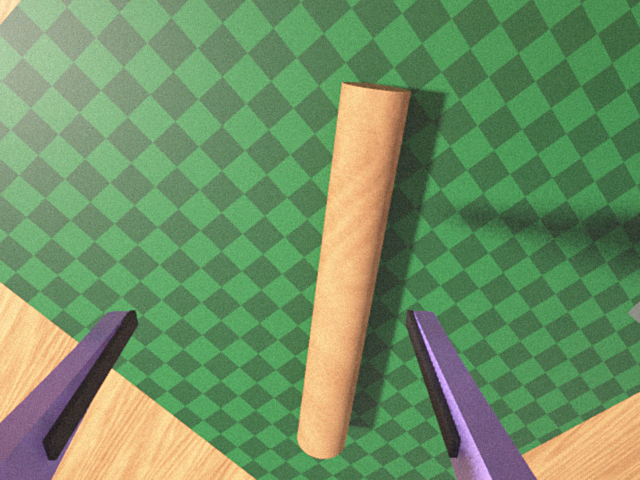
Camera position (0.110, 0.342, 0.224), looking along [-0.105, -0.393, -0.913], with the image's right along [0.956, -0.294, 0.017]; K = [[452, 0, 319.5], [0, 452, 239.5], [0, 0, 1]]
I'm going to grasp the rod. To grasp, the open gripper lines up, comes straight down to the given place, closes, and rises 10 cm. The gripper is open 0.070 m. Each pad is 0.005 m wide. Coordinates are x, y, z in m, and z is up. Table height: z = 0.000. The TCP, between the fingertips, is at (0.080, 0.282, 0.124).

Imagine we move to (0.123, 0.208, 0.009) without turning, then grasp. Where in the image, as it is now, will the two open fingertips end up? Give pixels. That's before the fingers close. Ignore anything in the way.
(344, 287) and (471, 287)

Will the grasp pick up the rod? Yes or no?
No

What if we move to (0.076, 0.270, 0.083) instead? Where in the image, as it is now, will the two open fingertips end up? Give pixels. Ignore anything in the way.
(182, 282) and (379, 282)

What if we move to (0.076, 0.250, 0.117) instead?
(178, 393) and (409, 393)
